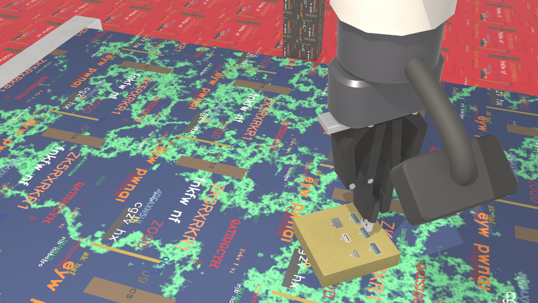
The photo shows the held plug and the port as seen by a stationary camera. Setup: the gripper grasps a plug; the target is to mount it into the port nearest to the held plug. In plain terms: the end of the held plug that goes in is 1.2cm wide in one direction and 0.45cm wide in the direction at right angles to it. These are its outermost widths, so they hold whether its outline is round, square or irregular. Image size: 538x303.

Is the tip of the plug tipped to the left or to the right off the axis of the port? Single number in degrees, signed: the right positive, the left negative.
-4
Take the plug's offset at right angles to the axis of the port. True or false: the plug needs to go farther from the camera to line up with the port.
True
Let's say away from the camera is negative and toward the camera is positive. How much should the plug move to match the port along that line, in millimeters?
-2 mm
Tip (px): x=366, y=227
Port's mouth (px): x=364, y=232
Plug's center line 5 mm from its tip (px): x=367, y=222
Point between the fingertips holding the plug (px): x=371, y=207
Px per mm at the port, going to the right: 1.2
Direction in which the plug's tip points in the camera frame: [-0.09, 0.83, 0.55]
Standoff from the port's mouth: 9 mm
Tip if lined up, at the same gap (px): x=366, y=225
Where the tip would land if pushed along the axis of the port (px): x=364, y=234
